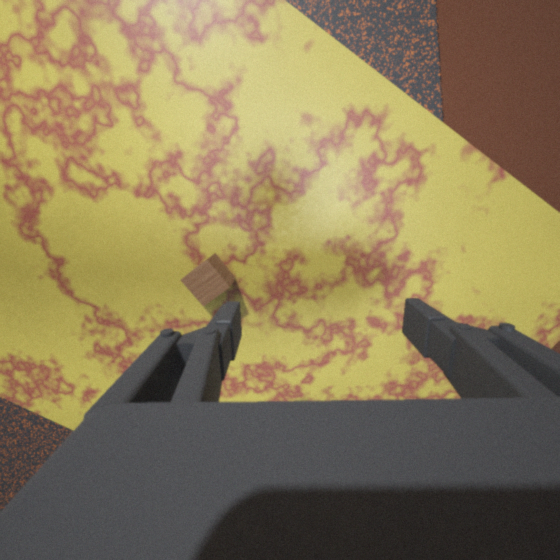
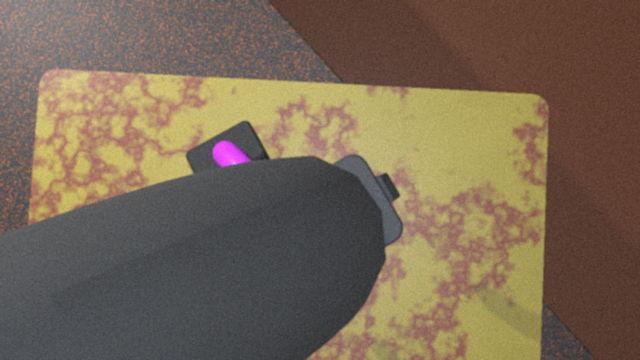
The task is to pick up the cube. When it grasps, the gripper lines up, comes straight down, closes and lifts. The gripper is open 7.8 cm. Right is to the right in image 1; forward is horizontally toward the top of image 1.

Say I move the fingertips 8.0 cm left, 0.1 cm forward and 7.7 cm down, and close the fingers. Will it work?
Yes.

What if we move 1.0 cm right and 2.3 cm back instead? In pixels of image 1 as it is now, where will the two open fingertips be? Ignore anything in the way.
(263, 360) and (418, 357)

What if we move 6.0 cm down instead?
(253, 282) and (367, 280)
